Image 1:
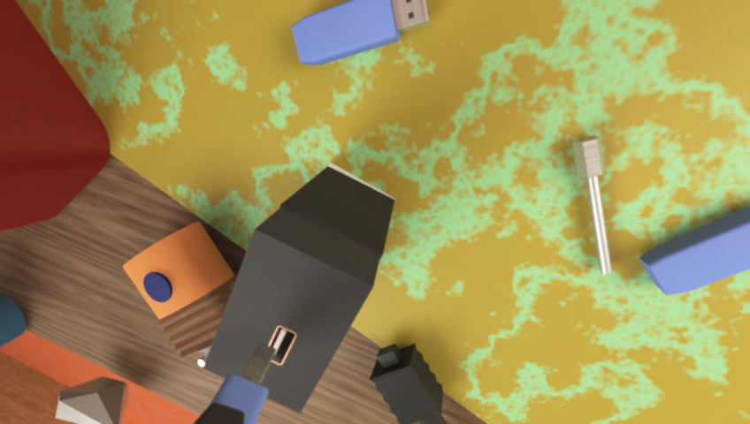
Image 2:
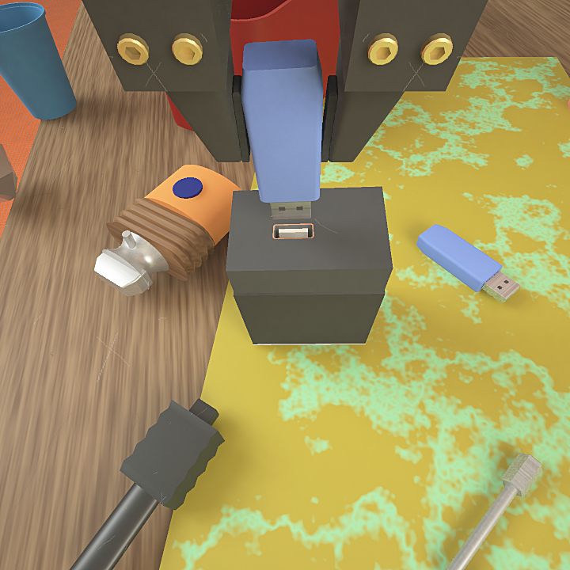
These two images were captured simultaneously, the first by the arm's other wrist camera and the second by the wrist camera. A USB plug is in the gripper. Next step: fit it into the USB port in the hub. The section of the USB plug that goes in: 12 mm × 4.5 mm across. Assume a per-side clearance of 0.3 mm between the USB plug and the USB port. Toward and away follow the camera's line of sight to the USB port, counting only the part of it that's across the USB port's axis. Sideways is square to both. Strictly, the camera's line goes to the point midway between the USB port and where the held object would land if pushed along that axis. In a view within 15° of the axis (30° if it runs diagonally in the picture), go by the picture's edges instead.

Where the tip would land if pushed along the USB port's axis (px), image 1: (272, 342)

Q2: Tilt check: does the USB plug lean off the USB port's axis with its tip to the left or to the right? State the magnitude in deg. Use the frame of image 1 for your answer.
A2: 2.5° left

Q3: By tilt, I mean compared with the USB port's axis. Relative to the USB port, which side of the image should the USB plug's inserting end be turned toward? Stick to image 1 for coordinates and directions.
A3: Right

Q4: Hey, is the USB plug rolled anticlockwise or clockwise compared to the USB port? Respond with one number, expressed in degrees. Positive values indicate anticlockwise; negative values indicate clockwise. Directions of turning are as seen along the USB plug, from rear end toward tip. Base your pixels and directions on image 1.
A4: 0.5
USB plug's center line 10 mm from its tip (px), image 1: (244, 394)
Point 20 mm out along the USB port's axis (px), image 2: (290, 190)
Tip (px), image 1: (261, 360)
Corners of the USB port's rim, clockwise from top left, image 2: (274, 225), (312, 224), (312, 237), (273, 238)

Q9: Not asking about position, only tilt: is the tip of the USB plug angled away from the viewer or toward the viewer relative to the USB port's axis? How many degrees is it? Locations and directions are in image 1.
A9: 0.1° toward
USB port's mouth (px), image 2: (293, 231)
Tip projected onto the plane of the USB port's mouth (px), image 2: (292, 225)
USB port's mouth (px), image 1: (279, 345)

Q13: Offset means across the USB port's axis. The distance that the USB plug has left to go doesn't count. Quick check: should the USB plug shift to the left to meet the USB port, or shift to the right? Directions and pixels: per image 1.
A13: It should shift to the right.
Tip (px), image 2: (291, 213)
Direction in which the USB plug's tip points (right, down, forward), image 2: [0.06, 0.42, 0.91]
